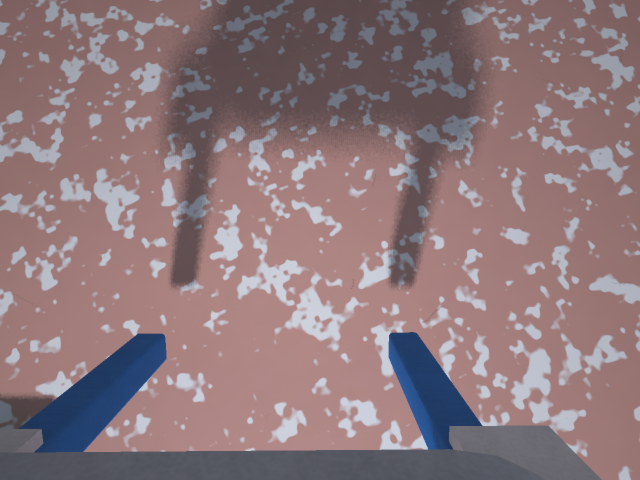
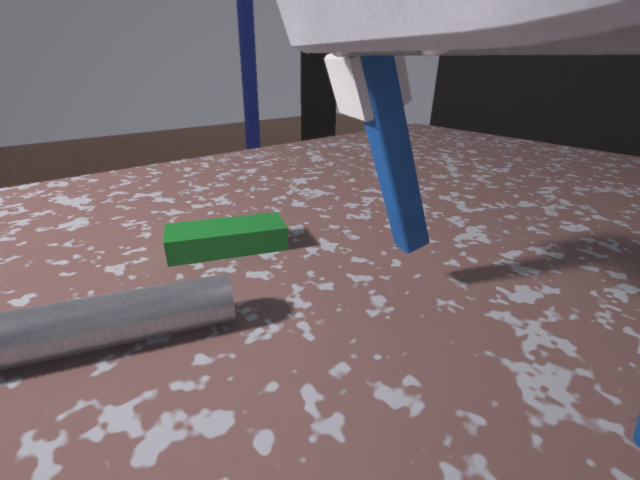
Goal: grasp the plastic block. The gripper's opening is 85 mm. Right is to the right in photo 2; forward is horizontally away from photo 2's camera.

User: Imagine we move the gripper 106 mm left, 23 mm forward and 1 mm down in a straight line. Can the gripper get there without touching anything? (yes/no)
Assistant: yes
